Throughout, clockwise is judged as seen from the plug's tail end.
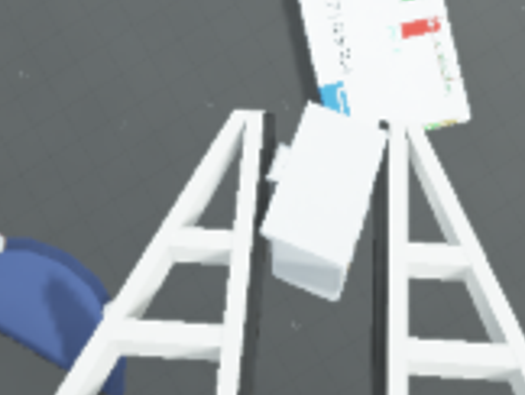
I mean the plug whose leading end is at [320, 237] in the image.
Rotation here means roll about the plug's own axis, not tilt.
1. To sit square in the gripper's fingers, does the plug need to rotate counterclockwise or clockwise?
counterclockwise
